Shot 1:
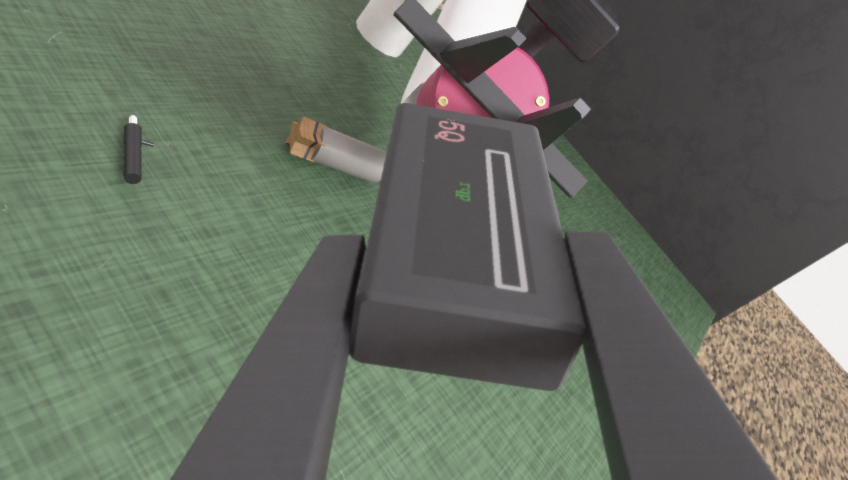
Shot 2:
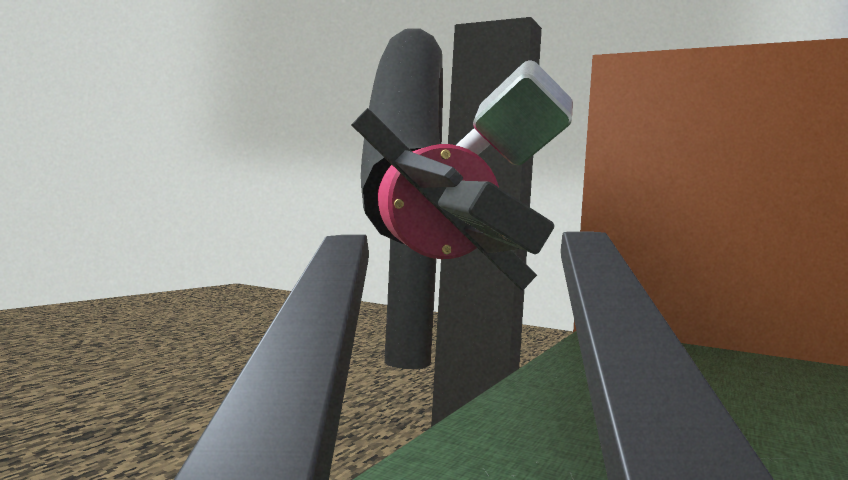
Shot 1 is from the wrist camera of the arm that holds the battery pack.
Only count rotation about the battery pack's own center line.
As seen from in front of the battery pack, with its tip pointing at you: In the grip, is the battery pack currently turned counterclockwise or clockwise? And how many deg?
12° counterclockwise
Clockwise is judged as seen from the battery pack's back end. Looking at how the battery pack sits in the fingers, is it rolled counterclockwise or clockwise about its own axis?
Clockwise
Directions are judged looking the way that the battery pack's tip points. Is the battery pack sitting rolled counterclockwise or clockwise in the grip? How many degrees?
12° clockwise
